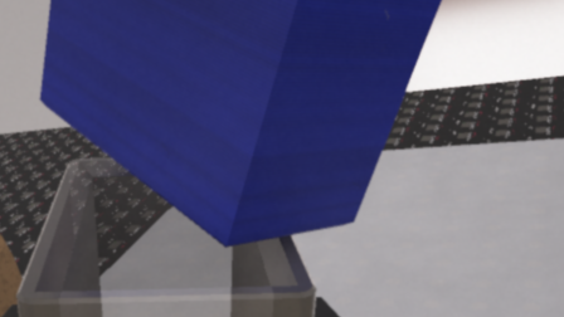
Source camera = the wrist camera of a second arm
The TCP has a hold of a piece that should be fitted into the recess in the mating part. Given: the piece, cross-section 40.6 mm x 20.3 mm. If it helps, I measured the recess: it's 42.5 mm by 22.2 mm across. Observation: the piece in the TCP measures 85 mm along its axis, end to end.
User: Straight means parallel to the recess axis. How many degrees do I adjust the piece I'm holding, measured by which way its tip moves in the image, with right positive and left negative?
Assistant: 13°
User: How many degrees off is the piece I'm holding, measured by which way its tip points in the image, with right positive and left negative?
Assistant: -13°
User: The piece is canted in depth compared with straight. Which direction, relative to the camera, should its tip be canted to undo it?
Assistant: Toward the camera
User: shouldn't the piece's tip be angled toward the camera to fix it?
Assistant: yes
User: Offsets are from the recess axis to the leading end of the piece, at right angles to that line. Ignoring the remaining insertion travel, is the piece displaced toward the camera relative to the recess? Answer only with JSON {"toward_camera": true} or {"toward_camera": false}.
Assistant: {"toward_camera": false}
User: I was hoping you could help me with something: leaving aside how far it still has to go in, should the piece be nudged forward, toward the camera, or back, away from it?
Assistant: forward
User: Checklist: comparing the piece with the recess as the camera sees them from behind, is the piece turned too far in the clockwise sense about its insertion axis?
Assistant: No
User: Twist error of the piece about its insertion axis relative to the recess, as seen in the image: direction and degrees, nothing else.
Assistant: counterclockwise 36°
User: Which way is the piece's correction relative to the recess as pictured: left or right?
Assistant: Left
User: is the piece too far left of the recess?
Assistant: no
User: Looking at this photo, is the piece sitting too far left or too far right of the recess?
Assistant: It's sitting too far right.
